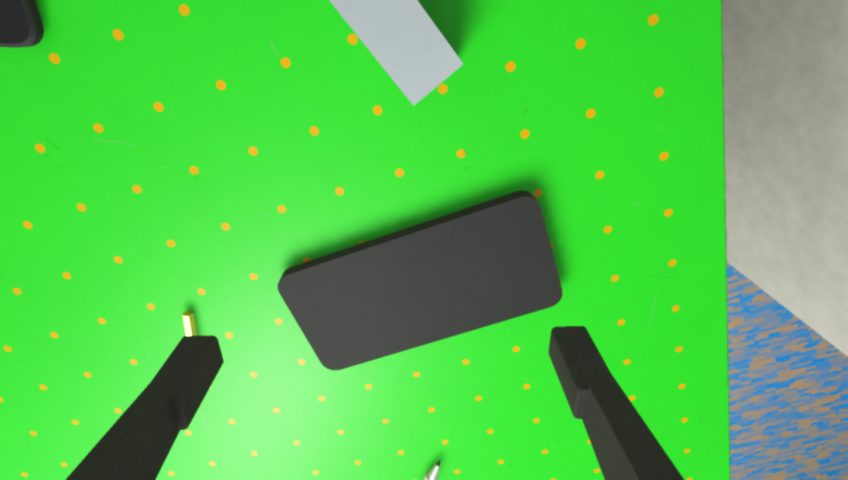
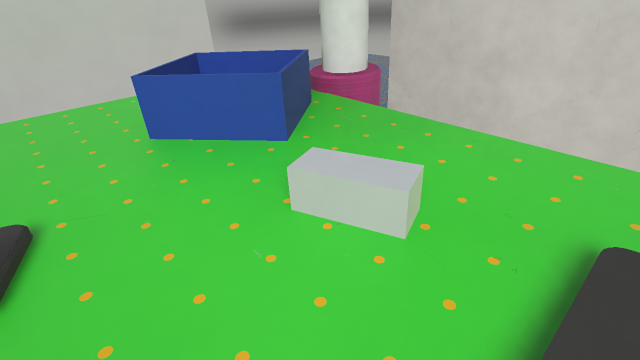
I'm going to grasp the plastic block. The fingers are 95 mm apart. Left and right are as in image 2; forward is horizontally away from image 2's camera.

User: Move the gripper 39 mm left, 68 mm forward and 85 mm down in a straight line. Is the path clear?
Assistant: Yes.
